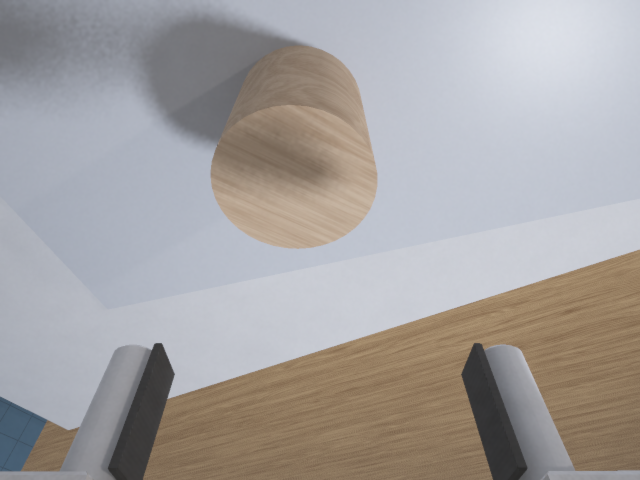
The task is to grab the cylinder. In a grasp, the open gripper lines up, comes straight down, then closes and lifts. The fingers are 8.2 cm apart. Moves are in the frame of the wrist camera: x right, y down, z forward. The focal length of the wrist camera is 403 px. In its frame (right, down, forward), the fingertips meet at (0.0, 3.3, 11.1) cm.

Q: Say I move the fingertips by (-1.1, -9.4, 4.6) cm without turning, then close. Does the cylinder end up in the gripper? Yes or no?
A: No
